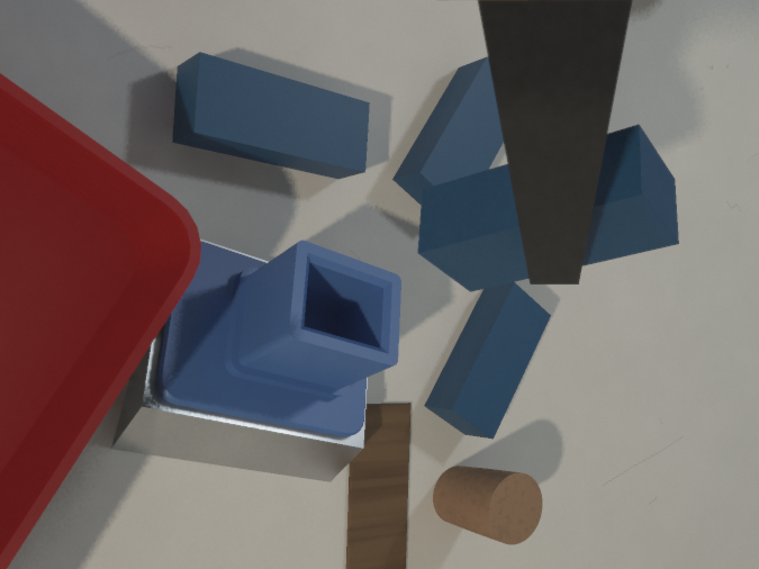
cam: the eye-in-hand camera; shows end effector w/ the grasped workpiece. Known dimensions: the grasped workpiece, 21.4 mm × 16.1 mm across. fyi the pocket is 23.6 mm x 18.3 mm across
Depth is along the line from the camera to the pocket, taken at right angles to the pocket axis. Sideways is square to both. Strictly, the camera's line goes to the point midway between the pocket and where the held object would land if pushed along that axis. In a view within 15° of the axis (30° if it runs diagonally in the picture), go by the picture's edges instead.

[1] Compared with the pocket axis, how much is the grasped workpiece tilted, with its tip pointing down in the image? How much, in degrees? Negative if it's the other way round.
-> -12
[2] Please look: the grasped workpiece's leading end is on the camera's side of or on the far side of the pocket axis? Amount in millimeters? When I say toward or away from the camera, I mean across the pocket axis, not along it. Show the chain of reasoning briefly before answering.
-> Tip at [446, 242], pocket at [349, 304]
Gap along the axis ≈ 45.2 mm
Pushed straight in, it lands at [338, 302]
Its miss has a component of 7.8 px towards the camera
Scale that way ≈ 2.98 px/mm
Offset = 7.8 / 2.98 = 2.6 mm
Answer: camera's side, 2.6 mm
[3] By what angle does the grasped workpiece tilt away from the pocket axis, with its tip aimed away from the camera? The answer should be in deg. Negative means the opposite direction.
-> -13
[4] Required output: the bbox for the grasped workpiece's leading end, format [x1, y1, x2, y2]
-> [417, 189, 472, 292]
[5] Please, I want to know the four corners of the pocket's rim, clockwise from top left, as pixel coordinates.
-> [312, 260], [387, 286], [384, 346], [307, 324]
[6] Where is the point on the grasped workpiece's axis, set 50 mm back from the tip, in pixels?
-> [652, 188]
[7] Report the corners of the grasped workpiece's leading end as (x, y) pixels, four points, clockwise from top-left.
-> [421, 189], [472, 232], [469, 292], [417, 253]
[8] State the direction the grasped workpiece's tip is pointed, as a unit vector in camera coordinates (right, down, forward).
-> [-0.89, 0.17, 0.44]
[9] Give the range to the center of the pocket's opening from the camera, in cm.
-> 22.8 cm
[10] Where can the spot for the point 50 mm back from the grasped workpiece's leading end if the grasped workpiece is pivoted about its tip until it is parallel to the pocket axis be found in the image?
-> [613, 150]
